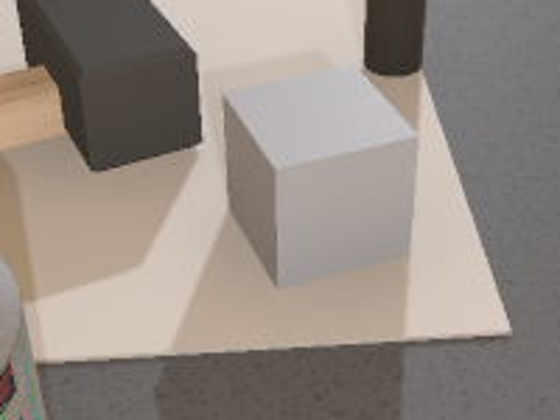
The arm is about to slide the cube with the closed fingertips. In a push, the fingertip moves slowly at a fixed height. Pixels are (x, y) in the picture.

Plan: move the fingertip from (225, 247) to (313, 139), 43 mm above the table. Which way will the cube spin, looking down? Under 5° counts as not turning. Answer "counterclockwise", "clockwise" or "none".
none
